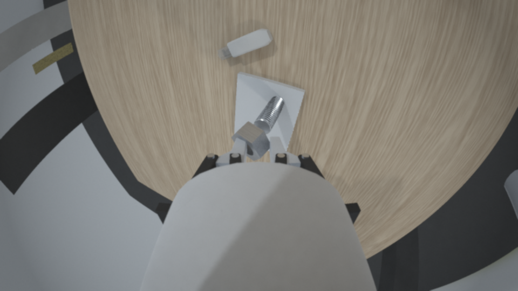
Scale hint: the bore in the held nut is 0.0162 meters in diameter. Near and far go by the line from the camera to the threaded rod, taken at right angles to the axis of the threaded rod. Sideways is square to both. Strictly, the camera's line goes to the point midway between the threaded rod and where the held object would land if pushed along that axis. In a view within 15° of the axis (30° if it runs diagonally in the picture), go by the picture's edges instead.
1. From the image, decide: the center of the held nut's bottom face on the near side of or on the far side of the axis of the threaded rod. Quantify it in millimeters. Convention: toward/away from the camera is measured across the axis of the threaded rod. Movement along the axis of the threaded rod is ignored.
near side, 1.9 mm
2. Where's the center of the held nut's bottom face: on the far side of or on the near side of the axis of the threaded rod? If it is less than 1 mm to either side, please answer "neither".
near side
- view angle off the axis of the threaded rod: 41.4 deg
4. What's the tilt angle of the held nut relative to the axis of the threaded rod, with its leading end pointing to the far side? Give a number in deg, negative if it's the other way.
-20.1
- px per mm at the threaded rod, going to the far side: 0.9
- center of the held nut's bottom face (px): (256, 135)
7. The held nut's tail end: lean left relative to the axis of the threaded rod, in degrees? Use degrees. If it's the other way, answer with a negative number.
11.5
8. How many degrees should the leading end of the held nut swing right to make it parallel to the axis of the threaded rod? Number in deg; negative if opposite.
-11.5
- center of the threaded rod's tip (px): (261, 127)
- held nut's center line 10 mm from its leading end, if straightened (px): (251, 143)
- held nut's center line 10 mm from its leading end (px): (248, 144)
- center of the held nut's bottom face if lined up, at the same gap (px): (255, 137)
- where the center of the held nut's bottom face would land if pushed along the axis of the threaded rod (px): (263, 126)
